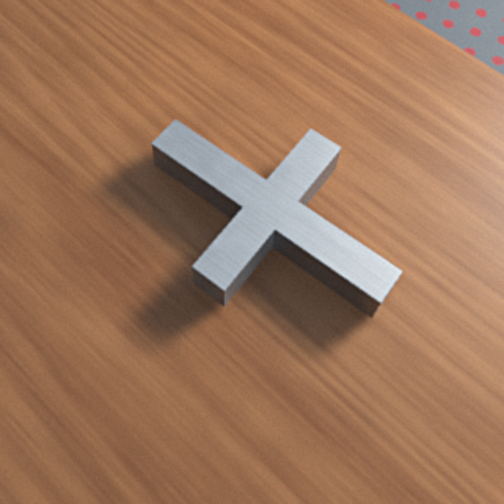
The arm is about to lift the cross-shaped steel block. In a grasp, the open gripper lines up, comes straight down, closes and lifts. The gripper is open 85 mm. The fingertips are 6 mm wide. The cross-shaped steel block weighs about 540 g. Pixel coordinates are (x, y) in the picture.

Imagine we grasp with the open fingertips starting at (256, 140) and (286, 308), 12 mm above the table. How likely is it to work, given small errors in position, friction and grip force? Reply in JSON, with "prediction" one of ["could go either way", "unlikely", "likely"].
{"prediction": "could go either way"}
